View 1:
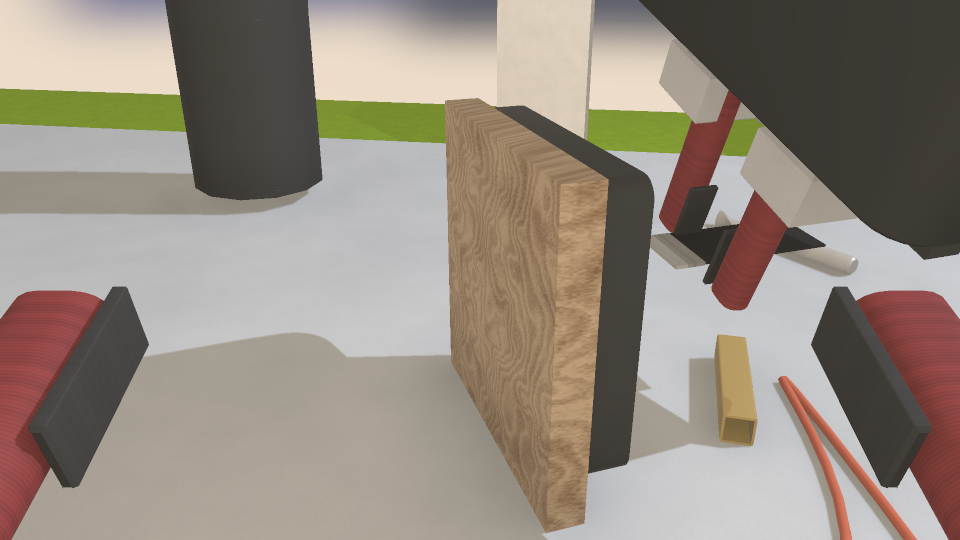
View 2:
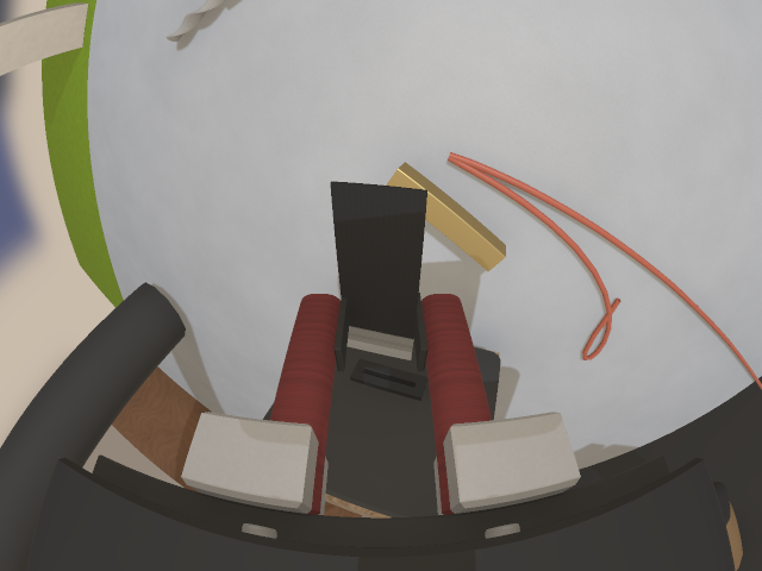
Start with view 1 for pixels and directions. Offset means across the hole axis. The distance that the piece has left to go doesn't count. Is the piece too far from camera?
No
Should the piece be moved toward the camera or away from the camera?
away from the camera
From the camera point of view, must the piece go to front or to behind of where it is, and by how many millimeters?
To behind, 4.6 mm
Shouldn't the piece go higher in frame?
No
